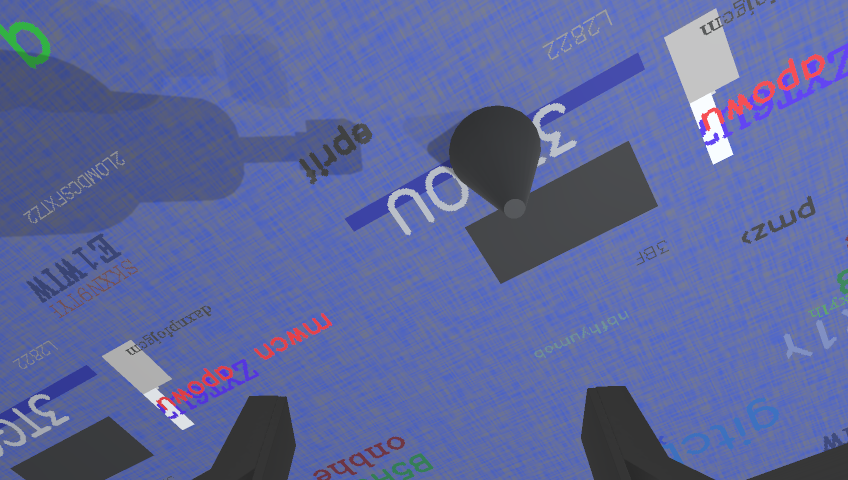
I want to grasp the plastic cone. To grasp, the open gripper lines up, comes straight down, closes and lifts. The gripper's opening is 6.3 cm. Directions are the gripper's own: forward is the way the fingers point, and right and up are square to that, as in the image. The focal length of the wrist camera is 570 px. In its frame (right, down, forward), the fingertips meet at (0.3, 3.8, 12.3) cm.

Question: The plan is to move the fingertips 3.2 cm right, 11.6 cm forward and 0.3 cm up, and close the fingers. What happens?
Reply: It's held firmly, and lifts cleanly.

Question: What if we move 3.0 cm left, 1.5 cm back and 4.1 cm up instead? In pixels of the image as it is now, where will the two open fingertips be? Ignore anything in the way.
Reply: (52, 309) and (444, 298)

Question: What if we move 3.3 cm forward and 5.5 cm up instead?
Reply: (286, 127) and (570, 117)

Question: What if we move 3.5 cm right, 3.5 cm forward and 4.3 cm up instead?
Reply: (443, 173) and (713, 164)
